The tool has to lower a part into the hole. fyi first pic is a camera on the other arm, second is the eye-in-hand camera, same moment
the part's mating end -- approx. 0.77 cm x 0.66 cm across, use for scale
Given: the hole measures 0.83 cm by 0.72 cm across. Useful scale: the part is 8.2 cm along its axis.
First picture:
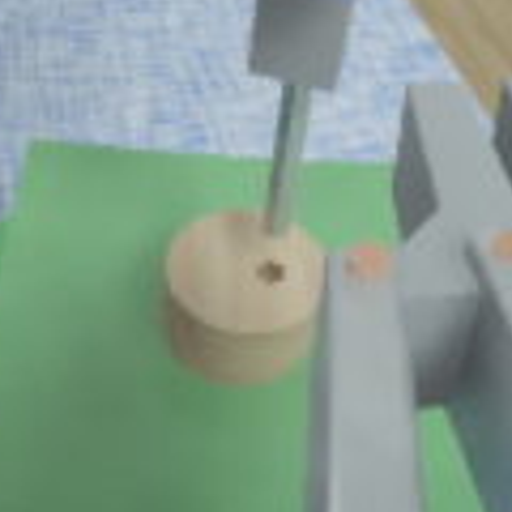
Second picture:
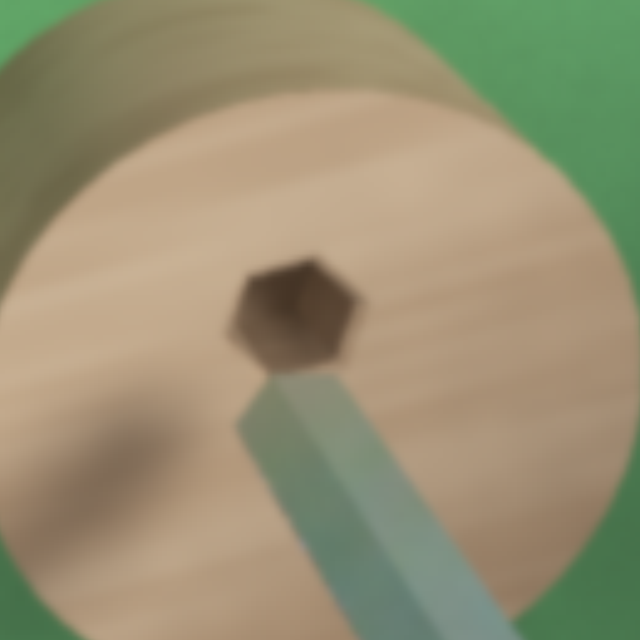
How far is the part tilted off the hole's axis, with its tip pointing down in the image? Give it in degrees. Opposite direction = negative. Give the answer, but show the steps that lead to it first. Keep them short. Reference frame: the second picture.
Tip at [296, 421]
20 mm back along its center line: [405, 591]
If it were straight, that would be at [403, 582]
The difference has a component of 8.7 px down in the image
At about 17.21 px/mm, that's 8.7 / 17.21 = 0.5 mm
Its rear end leans asin(0.5 / 20) = 1° that way, so its tip points up in the image
Answer: -1
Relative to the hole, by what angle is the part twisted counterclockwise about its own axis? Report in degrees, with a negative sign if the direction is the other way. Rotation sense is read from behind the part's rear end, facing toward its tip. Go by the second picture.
-17
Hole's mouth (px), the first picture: [270, 270]
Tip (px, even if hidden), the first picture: [276, 230]
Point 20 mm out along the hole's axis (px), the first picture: [280, 220]
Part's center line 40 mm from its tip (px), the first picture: [294, 114]
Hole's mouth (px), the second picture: [293, 323]
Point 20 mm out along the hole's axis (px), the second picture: [393, 462]
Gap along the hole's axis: 12.3 mm
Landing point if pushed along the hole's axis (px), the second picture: [240, 338]
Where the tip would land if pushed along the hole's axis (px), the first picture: [269, 260]
